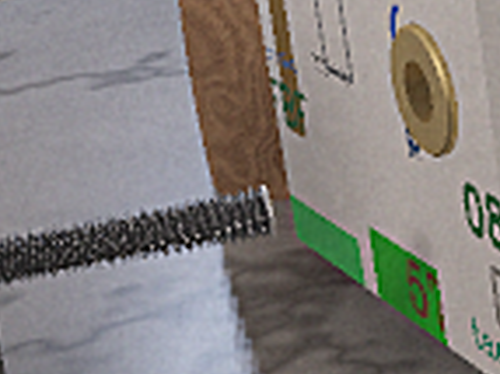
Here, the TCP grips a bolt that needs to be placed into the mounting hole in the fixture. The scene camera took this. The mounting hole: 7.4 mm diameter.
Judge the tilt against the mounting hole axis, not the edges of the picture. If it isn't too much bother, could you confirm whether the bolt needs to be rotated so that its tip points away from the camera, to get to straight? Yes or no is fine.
Yes
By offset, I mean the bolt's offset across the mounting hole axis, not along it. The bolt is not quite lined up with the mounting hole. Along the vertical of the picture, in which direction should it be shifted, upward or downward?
Upward
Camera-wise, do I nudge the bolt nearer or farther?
nearer
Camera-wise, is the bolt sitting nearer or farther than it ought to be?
farther
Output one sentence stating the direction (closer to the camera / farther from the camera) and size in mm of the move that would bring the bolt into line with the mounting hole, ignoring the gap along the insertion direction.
Move it 2.5 mm closer to the camera.
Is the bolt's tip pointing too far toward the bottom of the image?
Yes
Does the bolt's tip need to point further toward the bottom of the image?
No
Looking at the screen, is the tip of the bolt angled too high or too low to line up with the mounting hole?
Too low
